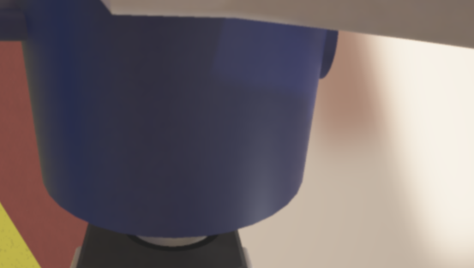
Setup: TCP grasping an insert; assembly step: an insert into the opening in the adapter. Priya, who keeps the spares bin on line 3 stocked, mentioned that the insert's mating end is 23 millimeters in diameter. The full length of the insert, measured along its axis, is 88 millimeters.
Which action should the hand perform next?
Swing the insert's rear end 6° to the far side, pivoting on its leading end. Then slide it straight in.
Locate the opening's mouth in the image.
(172, 224)
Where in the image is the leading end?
(172, 217)
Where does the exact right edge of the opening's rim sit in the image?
(220, 225)
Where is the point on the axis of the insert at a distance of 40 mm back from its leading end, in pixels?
(172, 55)
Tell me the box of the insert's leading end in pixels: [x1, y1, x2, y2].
[127, 193, 217, 245]
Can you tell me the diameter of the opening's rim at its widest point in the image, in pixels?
98 px
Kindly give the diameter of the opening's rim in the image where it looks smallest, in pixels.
49 px
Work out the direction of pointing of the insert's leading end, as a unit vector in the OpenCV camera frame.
[0.00, 0.85, 0.52]
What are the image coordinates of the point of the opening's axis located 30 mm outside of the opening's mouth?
(174, 105)
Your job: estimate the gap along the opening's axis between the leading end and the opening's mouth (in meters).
0.0019 m
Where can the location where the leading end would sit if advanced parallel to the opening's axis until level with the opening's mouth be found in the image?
(172, 224)
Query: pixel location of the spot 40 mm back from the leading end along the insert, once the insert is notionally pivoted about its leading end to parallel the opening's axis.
(175, 50)
